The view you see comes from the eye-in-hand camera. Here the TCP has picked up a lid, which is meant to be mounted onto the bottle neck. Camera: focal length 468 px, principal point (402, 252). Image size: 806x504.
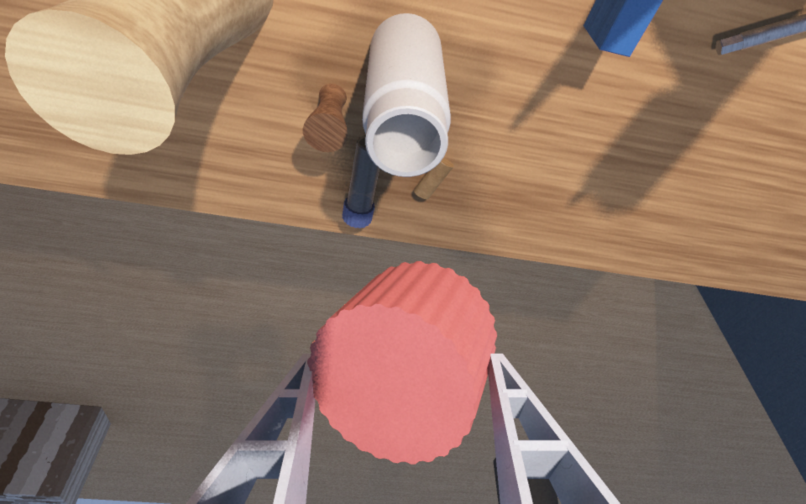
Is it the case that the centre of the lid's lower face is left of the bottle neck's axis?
No
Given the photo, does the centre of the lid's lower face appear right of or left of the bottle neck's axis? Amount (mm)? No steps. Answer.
Right, 4.4 mm
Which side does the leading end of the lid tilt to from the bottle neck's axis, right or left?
Right
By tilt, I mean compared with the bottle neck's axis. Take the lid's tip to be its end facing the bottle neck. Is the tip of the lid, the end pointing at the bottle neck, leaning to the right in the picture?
Yes
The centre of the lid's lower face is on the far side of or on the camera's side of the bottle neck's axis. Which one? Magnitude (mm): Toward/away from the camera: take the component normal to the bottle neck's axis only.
Camera's side, 2.2 mm
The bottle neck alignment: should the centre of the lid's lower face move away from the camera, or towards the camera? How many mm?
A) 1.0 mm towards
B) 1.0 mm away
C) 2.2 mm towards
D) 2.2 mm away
D
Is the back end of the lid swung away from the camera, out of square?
No
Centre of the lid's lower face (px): (424, 329)
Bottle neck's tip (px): (406, 144)
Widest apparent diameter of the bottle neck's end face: 79 px
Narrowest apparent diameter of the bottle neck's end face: 68 px
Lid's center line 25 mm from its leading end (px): (393, 376)
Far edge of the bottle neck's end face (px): (407, 176)
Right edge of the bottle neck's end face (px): (446, 143)
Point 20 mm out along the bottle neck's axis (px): (407, 173)
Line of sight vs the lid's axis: 31°
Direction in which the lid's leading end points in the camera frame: [0.32, -0.29, 0.90]
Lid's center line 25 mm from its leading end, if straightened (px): (427, 416)
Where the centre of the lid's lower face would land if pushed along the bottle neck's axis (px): (417, 139)
